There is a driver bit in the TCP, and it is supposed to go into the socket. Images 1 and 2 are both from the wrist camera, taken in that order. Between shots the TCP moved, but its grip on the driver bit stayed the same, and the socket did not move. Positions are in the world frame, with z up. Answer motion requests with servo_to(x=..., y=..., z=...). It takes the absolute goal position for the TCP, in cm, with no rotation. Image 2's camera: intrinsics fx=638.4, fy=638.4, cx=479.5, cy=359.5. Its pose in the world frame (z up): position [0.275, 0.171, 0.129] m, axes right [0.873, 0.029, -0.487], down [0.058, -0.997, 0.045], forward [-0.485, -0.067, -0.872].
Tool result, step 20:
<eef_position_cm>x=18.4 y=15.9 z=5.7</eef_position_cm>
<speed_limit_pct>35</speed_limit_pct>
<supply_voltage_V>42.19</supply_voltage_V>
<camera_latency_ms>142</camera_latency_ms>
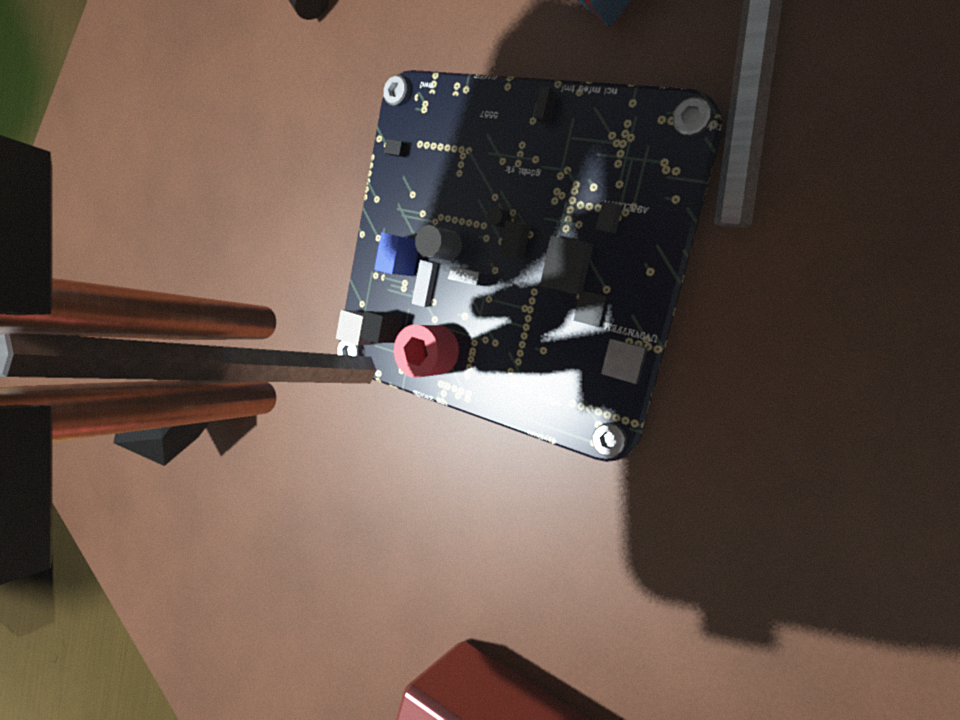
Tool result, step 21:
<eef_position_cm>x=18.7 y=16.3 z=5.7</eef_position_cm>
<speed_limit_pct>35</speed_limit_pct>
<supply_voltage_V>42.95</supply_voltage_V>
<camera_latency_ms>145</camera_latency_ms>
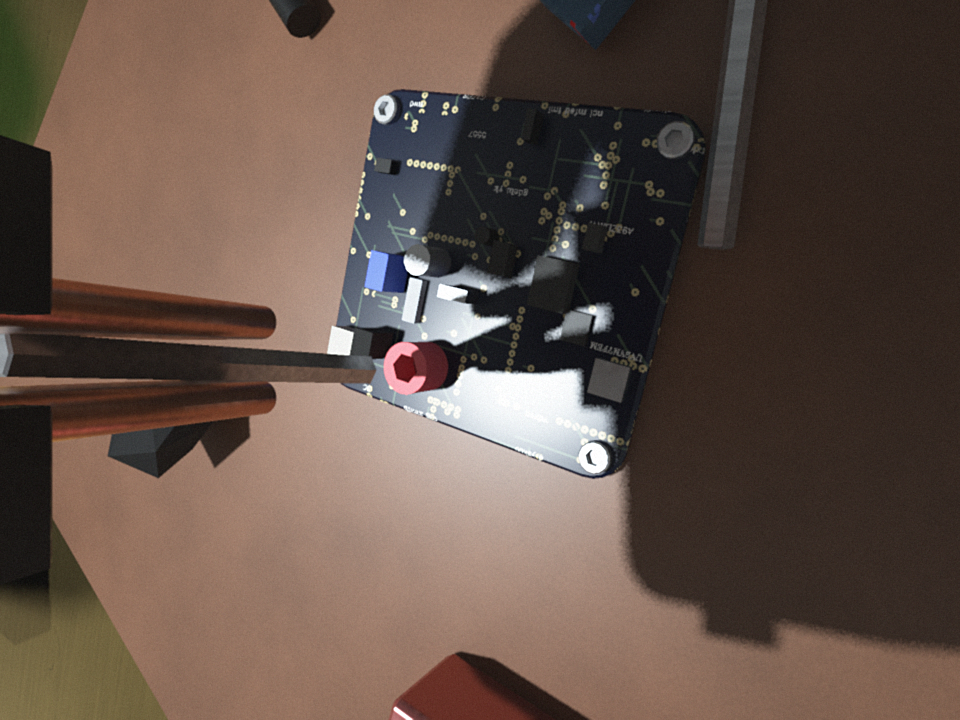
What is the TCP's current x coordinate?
18.7 cm
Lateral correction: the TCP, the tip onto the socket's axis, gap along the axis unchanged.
servo_to(x=18.8, y=16.3, z=5.7)
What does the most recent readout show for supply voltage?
42.95 V
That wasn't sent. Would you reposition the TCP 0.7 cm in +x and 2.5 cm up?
servo_to(x=19.4, y=16.3, z=8.2)
